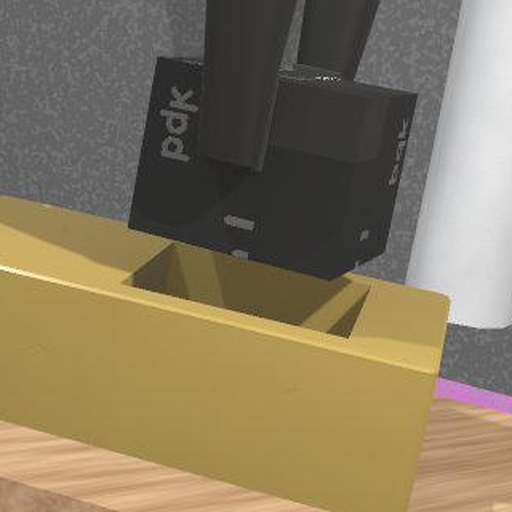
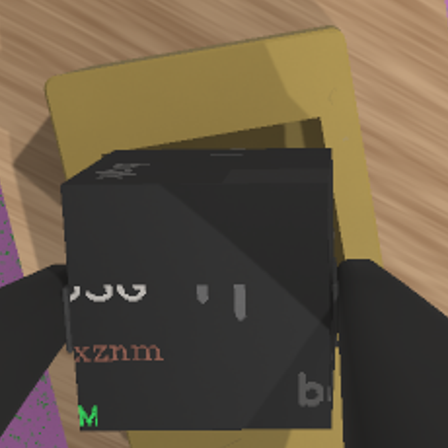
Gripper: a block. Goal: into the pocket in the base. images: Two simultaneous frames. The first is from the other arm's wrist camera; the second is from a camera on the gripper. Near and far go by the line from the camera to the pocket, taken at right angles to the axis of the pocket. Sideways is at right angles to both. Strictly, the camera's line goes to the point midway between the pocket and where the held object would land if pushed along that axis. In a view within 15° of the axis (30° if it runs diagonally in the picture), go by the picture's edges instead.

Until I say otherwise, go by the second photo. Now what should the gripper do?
Twist the block 9° counterclockwise, as seen from its tail end. Then push it straight in.
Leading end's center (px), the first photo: x=260, y=241
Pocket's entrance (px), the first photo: x=252, y=285
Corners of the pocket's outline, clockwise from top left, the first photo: x=119, y=283, x=174, y=241, x=371, y=286, x=348, y=338
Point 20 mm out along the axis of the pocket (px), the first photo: x=269, y=194
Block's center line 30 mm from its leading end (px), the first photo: x=287, y=102
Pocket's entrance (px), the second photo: x=232, y=241
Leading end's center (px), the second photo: x=227, y=253
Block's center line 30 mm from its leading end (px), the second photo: x=205, y=300
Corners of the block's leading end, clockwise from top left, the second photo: x=114, y=149, x=332, y=147, x=335, y=352, x=128, y=354
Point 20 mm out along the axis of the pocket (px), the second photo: x=222, y=267
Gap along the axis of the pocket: 9.8 mm
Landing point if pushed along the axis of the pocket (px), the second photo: x=232, y=242
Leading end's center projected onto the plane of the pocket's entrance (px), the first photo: x=252, y=285
